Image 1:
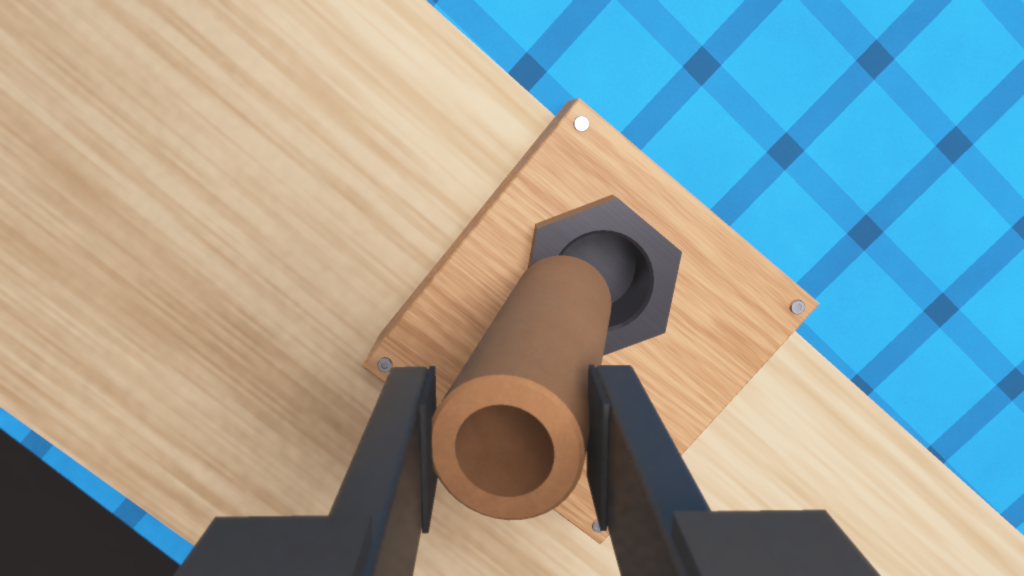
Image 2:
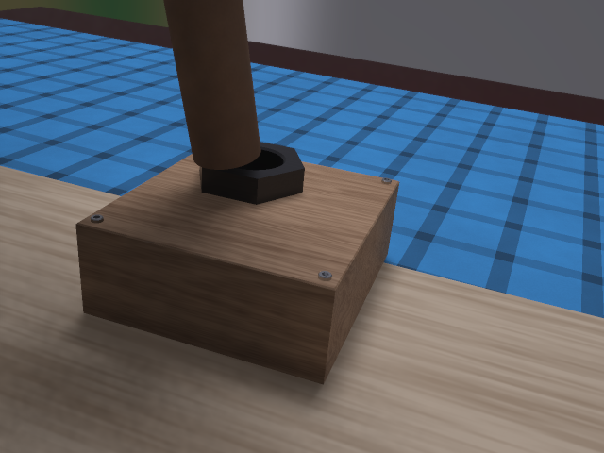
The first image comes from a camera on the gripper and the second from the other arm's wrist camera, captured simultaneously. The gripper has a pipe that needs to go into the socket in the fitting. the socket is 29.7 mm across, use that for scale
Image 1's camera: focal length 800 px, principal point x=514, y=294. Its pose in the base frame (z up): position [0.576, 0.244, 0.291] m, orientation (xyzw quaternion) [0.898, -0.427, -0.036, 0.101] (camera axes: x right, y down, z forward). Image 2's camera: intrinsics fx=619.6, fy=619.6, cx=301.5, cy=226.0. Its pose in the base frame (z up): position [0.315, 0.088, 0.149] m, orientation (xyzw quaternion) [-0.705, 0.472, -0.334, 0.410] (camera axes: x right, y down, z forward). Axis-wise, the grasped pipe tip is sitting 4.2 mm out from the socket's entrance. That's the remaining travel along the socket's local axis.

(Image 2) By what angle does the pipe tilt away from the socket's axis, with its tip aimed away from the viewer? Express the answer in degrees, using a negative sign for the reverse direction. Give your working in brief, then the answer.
If it were straight, the pipe would be seen about 70° from end-on
It's seen about 64° from end-on
Its back end leans 70 - 64 = 6° toward the viewer, so its tip points away from the viewer
So: 6
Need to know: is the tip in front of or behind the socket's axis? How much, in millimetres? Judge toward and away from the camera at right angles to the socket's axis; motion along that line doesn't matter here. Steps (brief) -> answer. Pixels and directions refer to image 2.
Image 2: tip at x=227, y=153, socket at x=250, y=157
Image 1: tip at x=562, y=303, socket at x=602, y=281
Let g be the gap along the axis, d the offset away from image 2's camera, and s the offset to the right in image 2
s ≈ -10.5 mm
In image 2 it looks 0.9 mm out along the axis: 0.94 g + 0.34 d + 0.01 s = 0.9
In image 1 it looks -13.5 mm across the axis (right is positive): 0.76 d + 0.65 s = -13.5
Solving: g = 4.2 mm, d = -8.8 mm
So: In front, 8.8 mm
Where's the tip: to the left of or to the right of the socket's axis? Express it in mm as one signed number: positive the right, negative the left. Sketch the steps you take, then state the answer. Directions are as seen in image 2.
Tip at x=227, y=153, socket at x=250, y=157
Gap along the axis ≈ 4.2 mm
Pushed straight in, it lands at x=226, y=162
Its miss has a component of 23.8 px to the left
Scale that way ≈ 2.27 px/mm
Offset = 23.8 / 2.27 = 10.5 mm
So: -10.5
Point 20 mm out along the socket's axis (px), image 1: x=611, y=295
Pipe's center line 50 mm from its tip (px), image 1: x=539, y=360
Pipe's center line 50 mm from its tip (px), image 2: x=209, y=38
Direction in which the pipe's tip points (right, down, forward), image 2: [0.07, 0.84, 0.54]
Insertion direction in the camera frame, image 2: [-0.08, 0.89, 0.44]
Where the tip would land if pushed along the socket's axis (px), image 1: x=561, y=300
